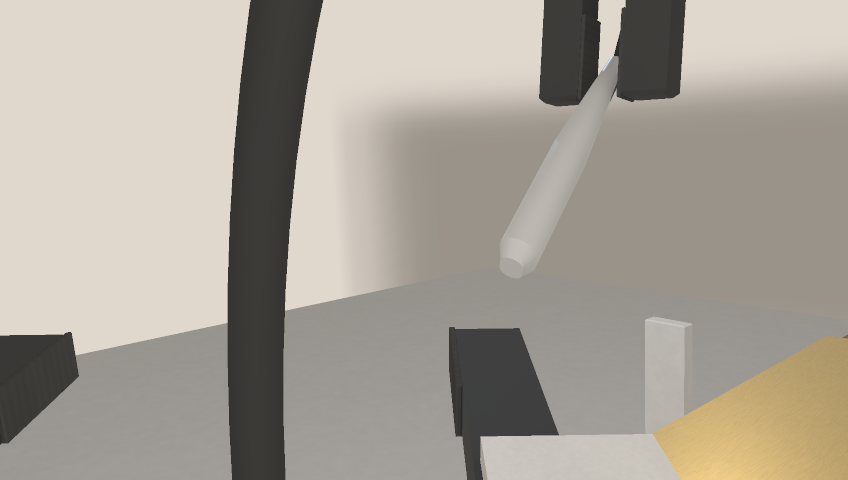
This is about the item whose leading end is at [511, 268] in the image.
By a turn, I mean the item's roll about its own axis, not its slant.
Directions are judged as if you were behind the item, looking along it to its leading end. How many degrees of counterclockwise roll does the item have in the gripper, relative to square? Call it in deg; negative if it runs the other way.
29
